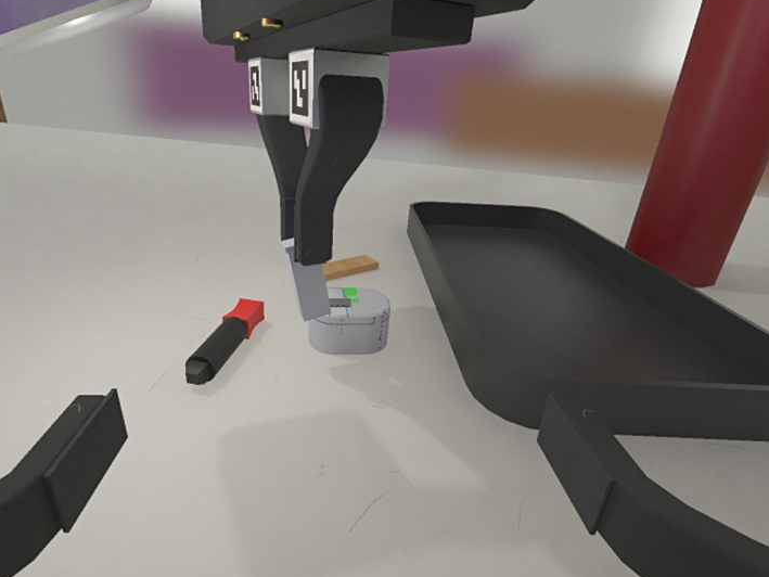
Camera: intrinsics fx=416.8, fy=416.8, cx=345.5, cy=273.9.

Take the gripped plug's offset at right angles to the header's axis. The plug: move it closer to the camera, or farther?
Farther

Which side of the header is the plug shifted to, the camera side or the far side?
The camera side, 17 mm.

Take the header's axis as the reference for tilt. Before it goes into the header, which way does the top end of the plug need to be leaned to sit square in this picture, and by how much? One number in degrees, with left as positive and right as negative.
-11°

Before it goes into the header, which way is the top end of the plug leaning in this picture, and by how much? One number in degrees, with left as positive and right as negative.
11°

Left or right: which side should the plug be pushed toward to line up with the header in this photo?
right

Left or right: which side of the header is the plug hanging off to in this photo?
left

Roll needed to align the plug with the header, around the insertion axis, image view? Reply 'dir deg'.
cw 13
